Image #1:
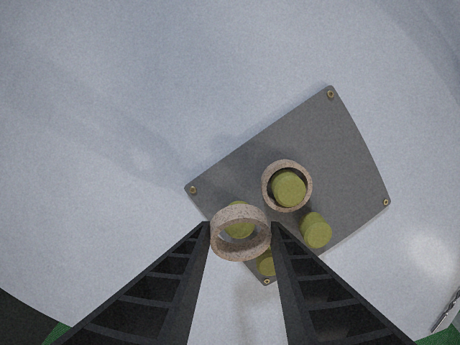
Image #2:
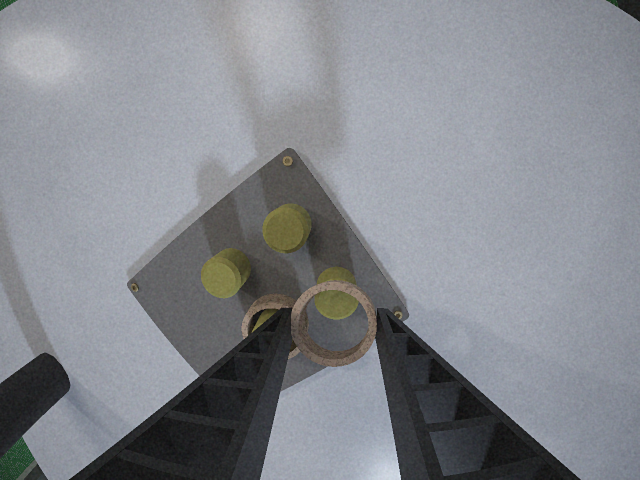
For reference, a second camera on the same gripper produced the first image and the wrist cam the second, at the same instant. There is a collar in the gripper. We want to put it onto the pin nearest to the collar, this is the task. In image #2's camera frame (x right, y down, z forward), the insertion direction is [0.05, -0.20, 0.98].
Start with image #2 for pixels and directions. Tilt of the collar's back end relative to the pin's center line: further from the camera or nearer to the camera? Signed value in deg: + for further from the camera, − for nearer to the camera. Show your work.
Leading end at [336, 319]
10 mm back along its center line: [333, 324]
If it were straight, that would be at [336, 330]
The difference has a component of 6.1 px nearer to the camera
At about 2.25 px/mm, that's 6.1 / 2.25 = 2.7 mm
Its back end leans asin(2.7 / 10) = 16° that way, so its leading end points further from the camera
Answer: -16
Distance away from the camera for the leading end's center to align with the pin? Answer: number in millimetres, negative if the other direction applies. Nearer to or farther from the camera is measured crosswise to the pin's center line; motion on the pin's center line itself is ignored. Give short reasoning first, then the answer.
Image #2: leading end at [336, 319], pin at [336, 301]
Image #1: leading end at [238, 226], pin at [238, 226]
Let g be the gap along the axis, d the offset away from image #2's camera, and s the offset to the right in image #2
s ≈ 0.0 mm
In image #2 it looks 7.9 mm out along the axis: 0.38 g + 0.92 d = 7.9
In image #1 it looks 0.3 mm out along the axis: 0.43 g - 0.9 d + 0.03 s = 0.3
Solving: g = 10.0 mm, d = 4.5 mm
Answer: -4.5
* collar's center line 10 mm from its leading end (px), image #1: [240, 238]
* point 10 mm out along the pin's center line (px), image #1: [238, 233]
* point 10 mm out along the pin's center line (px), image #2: [336, 310]
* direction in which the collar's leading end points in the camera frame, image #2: [0.17, 0.07, 0.98]
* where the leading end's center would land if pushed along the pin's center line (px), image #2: [336, 310]
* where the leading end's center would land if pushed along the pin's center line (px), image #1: [238, 219]
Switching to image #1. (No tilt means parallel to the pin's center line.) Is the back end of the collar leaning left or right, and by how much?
Right, 7°
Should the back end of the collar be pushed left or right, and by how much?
Left, 7°
